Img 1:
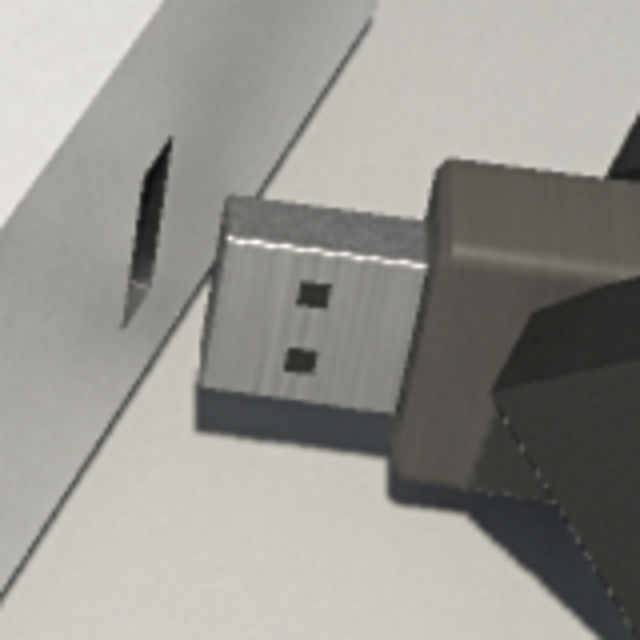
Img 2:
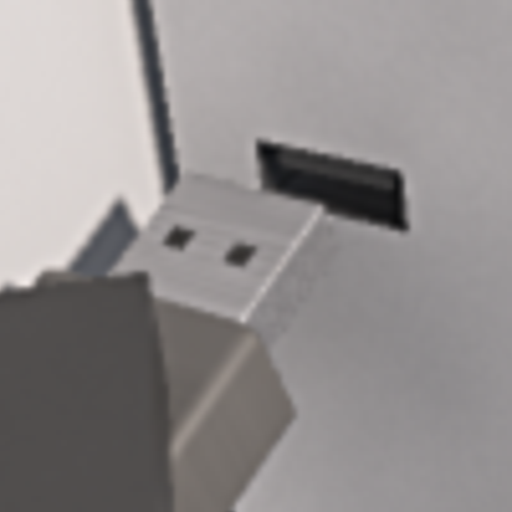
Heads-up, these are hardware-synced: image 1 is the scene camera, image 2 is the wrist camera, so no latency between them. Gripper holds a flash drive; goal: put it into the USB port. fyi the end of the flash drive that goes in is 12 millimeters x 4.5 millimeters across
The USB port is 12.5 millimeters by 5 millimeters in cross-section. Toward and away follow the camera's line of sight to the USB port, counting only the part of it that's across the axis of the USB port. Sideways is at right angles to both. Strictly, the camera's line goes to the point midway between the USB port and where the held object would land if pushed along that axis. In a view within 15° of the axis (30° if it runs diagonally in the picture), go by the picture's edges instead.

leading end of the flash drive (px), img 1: (212, 290)
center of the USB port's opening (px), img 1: (147, 233)
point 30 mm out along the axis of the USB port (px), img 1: (638, 404)
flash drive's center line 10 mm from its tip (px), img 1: (380, 313)
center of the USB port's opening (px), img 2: (330, 185)
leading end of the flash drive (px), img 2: (263, 207)
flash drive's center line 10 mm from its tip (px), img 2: (186, 314)
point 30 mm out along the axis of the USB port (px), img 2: (59, 406)
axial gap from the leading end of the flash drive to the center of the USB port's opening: 4 mm
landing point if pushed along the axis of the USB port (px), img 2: (300, 178)
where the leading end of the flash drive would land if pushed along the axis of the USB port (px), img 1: (142, 266)

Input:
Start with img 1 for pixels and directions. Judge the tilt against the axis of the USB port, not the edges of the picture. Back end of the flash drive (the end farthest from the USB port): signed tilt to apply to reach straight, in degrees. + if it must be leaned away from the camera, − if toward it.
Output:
-15°

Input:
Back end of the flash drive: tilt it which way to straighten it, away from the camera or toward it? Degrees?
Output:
Toward the camera, 15°

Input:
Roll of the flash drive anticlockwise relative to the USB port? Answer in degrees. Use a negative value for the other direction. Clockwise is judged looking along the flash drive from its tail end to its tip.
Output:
0

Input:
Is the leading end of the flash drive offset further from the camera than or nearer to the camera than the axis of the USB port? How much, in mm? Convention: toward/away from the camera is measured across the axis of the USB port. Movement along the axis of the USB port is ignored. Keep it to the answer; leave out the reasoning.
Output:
2 mm further

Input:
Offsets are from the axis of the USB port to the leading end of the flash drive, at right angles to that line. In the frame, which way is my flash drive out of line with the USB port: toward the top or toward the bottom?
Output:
bottom

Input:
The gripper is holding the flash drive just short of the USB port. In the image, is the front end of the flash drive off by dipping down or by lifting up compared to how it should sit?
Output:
down

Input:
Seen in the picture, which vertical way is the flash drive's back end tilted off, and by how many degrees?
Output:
Up, 12°

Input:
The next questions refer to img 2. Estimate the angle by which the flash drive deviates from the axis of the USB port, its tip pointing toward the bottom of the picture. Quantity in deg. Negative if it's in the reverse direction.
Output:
-14

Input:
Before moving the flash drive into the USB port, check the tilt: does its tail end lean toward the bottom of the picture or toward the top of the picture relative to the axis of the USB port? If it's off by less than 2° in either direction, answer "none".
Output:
down

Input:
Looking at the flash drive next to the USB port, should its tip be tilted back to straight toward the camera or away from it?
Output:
Its tip should be tilted back away from the camera.
